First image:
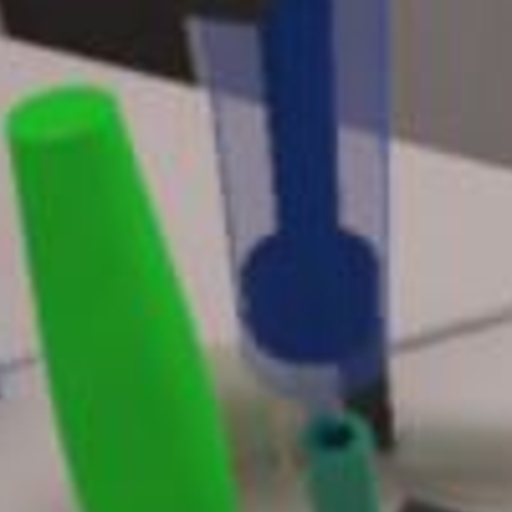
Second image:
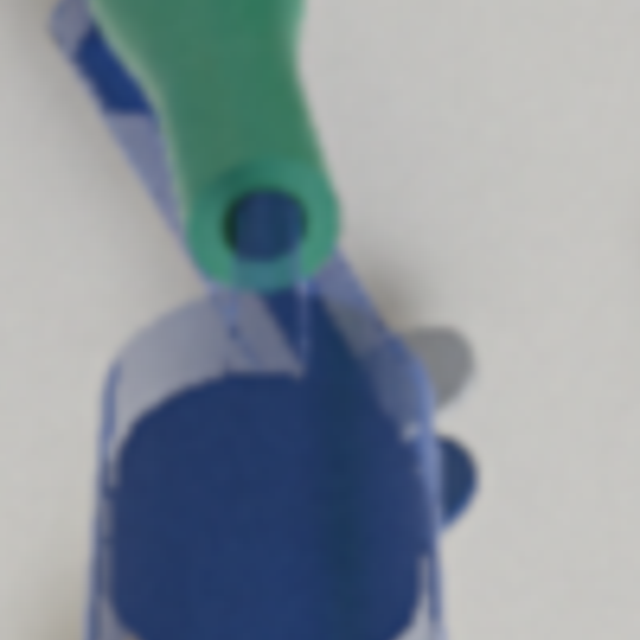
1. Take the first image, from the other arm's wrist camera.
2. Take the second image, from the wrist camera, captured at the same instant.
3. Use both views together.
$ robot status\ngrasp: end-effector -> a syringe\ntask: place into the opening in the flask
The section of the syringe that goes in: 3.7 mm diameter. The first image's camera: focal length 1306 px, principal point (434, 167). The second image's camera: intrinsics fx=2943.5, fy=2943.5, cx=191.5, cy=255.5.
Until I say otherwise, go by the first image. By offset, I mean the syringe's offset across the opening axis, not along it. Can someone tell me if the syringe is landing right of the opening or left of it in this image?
It's landing left of it.
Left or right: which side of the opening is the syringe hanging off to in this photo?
left
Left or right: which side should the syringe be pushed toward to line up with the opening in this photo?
right
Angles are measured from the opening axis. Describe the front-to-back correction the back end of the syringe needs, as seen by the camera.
Leaning away from the camera
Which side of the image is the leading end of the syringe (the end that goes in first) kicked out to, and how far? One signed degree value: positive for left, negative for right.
3°
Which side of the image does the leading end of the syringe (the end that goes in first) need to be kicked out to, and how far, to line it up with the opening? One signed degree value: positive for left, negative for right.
-3°
